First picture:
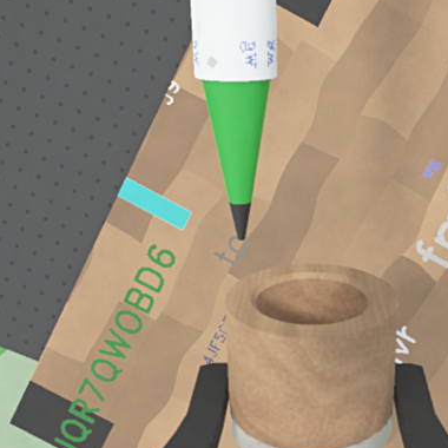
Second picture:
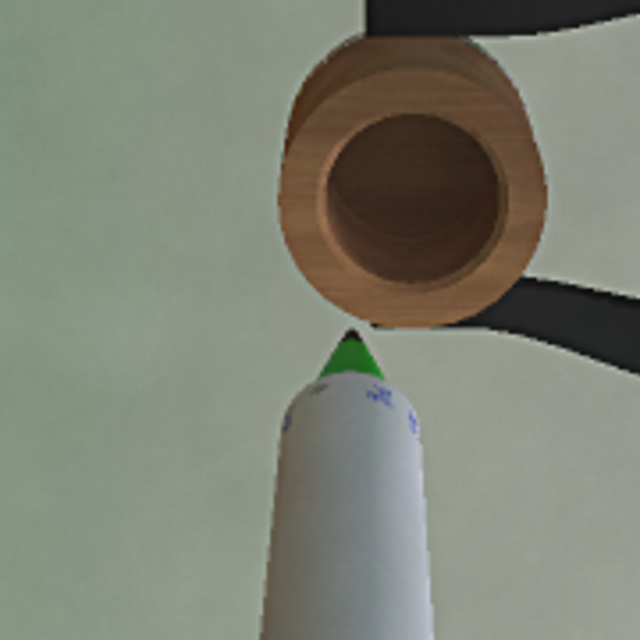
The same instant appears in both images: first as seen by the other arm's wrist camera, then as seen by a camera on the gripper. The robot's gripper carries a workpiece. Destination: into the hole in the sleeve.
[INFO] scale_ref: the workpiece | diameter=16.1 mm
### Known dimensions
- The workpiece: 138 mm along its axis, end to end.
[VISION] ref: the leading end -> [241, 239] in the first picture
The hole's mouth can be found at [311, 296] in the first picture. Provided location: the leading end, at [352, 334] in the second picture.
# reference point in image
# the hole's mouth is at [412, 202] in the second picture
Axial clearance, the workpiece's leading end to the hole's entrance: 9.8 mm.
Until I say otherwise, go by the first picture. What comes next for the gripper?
Move the workpiece 14.7 mm to the right and 8.7 mm nearer to the camera. Then guide it straight in.
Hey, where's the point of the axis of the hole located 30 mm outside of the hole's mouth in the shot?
[312, 155]
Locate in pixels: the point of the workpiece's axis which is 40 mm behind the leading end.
[235, 46]
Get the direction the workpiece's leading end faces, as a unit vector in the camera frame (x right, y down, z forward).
[-0.01, 0.95, 0.32]
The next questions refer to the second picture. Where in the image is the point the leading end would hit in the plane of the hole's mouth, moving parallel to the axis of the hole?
[352, 309]
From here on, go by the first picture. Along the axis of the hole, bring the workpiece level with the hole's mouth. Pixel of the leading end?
[242, 280]
